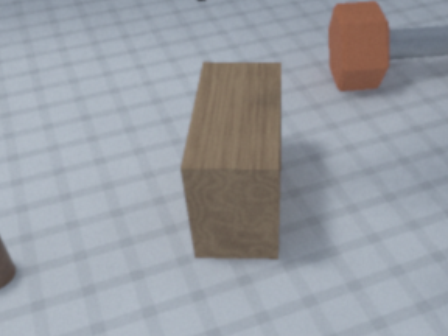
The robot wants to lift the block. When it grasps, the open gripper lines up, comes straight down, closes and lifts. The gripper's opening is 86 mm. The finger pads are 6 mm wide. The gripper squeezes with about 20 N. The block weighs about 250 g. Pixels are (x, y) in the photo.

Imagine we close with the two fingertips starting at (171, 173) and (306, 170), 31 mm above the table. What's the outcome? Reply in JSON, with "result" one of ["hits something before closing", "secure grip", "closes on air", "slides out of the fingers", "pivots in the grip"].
{"result": "secure grip"}
